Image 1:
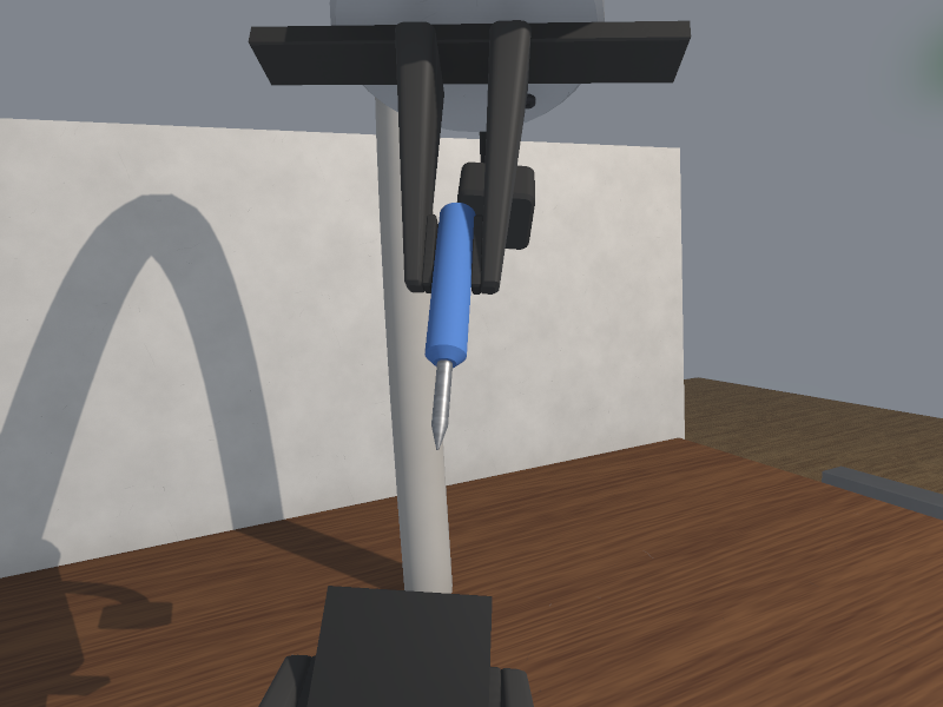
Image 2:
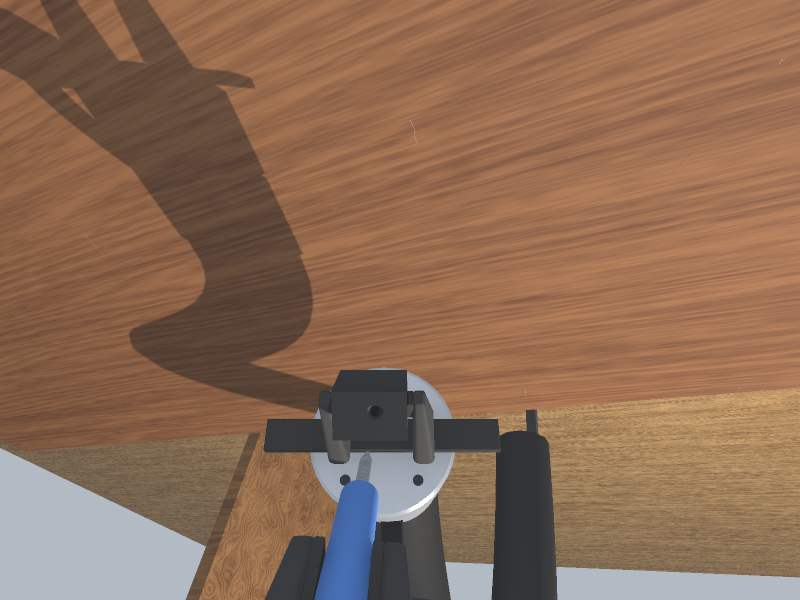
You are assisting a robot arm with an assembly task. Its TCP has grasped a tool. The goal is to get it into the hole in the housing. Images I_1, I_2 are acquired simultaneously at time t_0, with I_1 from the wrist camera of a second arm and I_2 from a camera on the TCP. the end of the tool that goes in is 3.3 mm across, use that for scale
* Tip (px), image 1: [437, 449]
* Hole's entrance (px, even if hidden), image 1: [425, 599]
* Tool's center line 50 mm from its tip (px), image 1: [454, 249]
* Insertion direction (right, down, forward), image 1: [-0.06, 0.86, -0.50]
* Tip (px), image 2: [367, 451]
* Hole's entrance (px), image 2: [375, 411]
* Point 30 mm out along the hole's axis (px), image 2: [367, 458]
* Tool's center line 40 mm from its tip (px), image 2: [348, 557]
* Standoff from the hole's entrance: 26.4 mm
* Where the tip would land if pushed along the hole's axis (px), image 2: [374, 411]
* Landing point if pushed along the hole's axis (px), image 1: [424, 599]
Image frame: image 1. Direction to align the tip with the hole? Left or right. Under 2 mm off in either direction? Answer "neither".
neither
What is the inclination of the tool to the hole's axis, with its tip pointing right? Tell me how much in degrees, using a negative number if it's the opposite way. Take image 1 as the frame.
0
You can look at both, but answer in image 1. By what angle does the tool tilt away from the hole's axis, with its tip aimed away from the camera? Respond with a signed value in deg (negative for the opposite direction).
0
